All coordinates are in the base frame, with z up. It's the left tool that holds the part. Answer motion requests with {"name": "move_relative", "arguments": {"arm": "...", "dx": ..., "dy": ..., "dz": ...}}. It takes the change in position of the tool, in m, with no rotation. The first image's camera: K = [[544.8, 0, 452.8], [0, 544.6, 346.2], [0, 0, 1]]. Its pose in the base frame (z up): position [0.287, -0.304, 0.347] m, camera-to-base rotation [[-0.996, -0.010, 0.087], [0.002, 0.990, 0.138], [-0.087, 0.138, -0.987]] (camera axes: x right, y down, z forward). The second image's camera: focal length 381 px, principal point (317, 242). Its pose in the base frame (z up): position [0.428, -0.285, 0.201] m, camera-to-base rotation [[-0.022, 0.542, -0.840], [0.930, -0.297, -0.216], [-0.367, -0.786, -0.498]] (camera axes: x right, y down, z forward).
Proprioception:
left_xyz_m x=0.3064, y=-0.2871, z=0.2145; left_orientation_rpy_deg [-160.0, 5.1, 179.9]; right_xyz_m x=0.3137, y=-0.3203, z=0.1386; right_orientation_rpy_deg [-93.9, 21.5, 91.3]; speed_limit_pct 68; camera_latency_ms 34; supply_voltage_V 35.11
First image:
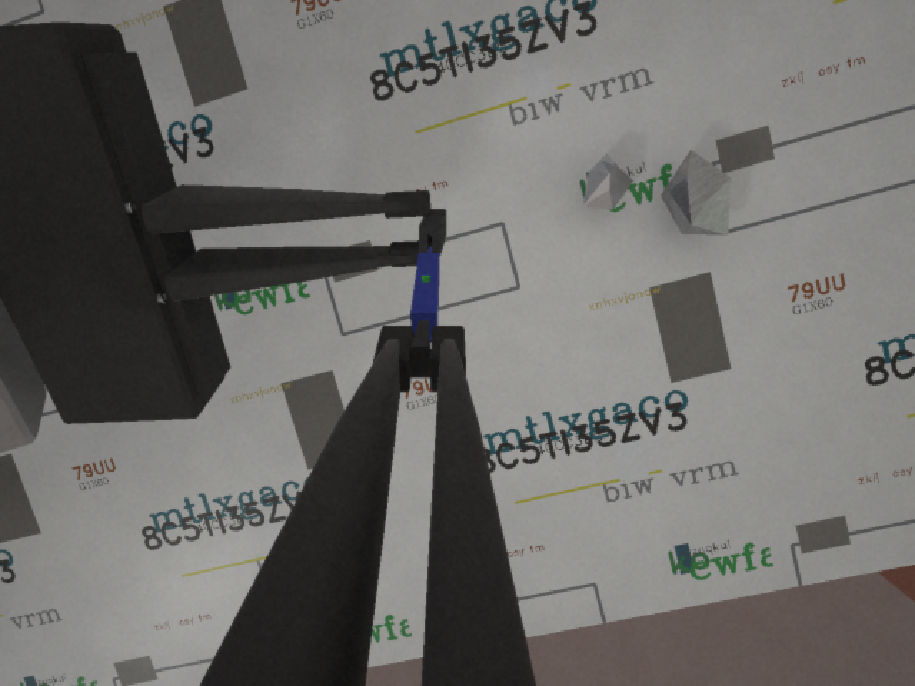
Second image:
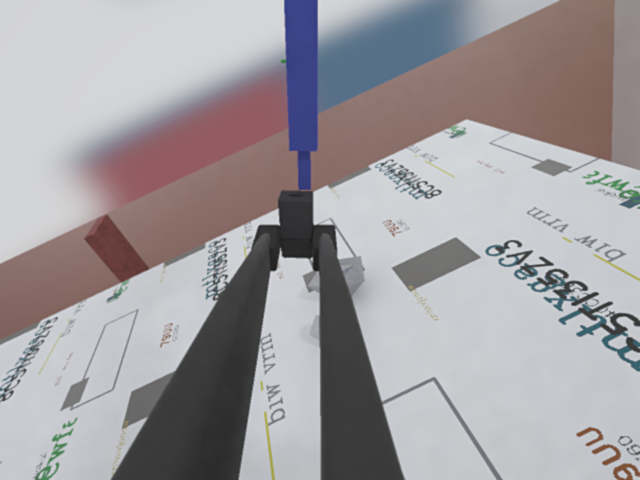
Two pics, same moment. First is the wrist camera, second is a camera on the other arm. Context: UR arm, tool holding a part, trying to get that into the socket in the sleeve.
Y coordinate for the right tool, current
-0.3203

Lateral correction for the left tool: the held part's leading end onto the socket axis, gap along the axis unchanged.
{"name": "move_relative", "arguments": {"arm": "left", "dx": 0.0003, "dy": -0.0028, "dz": 0.0011}}

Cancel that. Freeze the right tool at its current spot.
{"name": "move_relative", "arguments": {"arm": "right", "dx": 0.0000, "dy": 0.0000, "dz": 0.0000}}
